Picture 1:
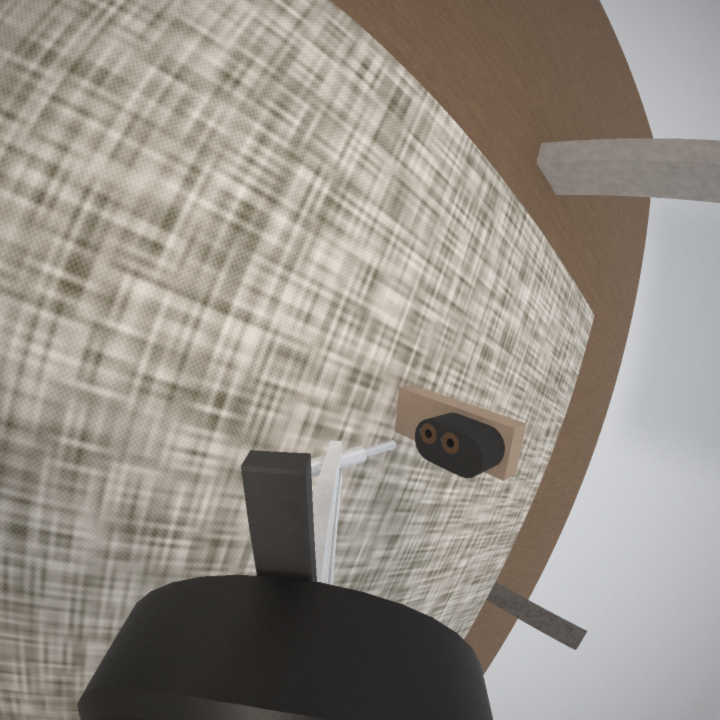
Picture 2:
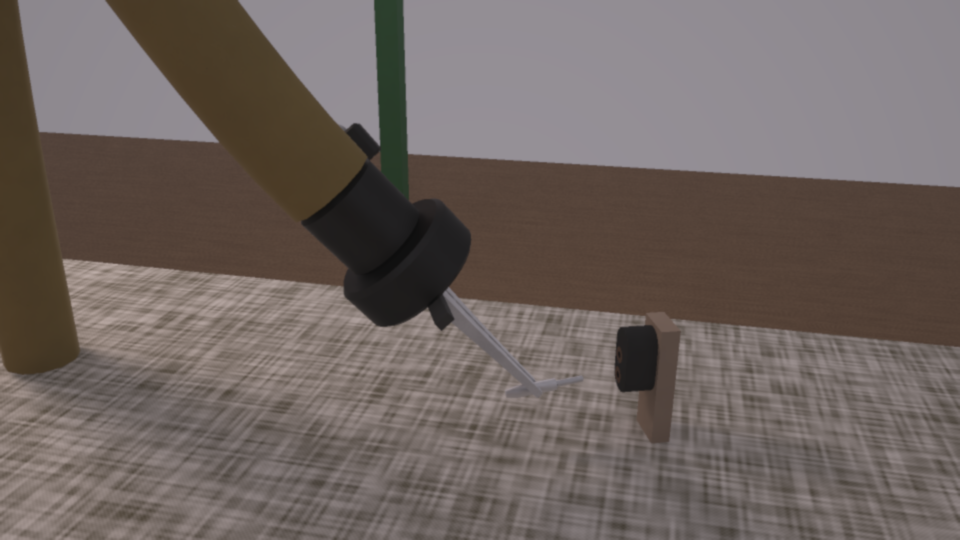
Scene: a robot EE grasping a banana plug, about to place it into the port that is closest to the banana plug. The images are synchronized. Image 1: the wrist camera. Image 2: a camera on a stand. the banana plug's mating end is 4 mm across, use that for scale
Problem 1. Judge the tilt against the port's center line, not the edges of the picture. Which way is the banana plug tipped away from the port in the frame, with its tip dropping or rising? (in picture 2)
rising
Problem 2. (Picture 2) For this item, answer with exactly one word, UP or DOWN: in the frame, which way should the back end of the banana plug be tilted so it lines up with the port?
UP
